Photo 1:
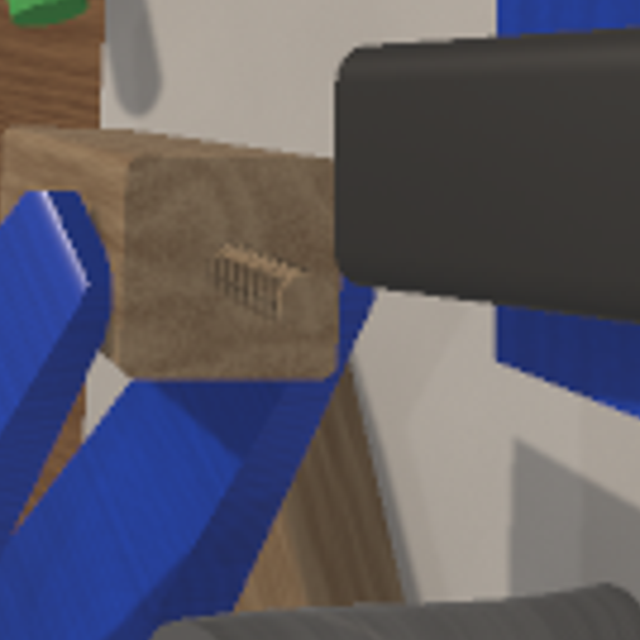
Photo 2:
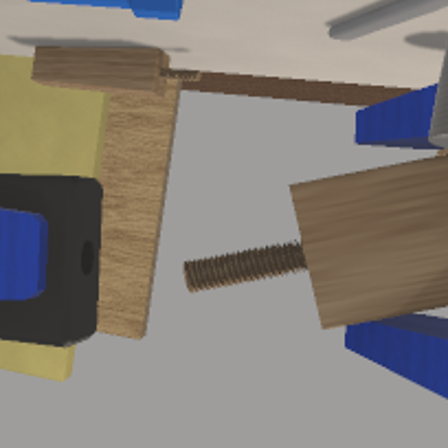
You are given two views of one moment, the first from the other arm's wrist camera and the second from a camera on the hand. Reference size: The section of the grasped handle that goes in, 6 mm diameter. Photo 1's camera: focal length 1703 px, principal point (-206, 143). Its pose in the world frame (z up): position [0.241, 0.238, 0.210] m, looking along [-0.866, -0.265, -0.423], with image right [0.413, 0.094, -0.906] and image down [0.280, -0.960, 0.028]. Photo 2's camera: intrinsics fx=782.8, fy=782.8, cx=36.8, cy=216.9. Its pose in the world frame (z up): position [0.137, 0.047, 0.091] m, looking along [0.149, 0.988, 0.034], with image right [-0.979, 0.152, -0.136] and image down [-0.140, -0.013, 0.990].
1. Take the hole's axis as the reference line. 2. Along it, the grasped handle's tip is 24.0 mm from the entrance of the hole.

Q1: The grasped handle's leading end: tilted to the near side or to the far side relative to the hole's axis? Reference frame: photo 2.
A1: near side
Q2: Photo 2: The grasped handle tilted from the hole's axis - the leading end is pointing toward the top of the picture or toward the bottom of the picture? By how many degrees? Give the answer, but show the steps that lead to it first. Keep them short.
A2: Leading end at (187, 277)
30 mm back along its center line: (367, 242)
If it were straight, that would be at (372, 292)
The difference has a component of 49.0 px toward the top of the picture
At about 6.18 px/mm, that's 49.0 / 6.18 = 7.9 mm
Its tail end leans asin(7.9 / 30) = 15° that way, so its leading end points toward the bottom of the picture
Answer: down, 15 deg
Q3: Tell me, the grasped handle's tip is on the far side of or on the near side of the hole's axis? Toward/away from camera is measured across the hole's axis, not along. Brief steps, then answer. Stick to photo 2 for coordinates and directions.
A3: Photo 2: leading end at (187, 277), hole at (87, 257)
Photo 1: leading end at (308, 303), hole at (514, 161)
Let g be the gap along the axis, d the offset away from photo 2's camera, and s the offset downward in photo 2
s ≈ 2.4 mm
In photo 2 it looks 17.7 mm out along the axis: 0.94 g + 0.35 d = 17.7
In photo 1 it looks 13.4 mm across the axis (down is positive): -0.99 d + 0.11 s = 13.4
Solving: g = 23.8 mm, d = -13.3 mm
Answer: near side
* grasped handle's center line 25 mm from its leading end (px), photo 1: (218, 262)
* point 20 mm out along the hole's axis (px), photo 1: (348, 157)
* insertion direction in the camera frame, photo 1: [0.34, 0.01, -0.94]
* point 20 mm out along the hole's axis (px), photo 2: (184, 264)
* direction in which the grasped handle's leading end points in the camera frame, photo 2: [-0.91, 0.21, 0.34]
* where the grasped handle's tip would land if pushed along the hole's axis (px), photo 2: (62, 267)
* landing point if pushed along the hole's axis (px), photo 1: (499, 333)
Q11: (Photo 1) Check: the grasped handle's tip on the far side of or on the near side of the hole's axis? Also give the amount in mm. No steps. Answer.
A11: 0.0 mm
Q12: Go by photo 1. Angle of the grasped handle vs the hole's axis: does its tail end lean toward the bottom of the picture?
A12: no
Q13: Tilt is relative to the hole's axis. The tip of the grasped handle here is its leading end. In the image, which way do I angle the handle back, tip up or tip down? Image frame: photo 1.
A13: Tip up
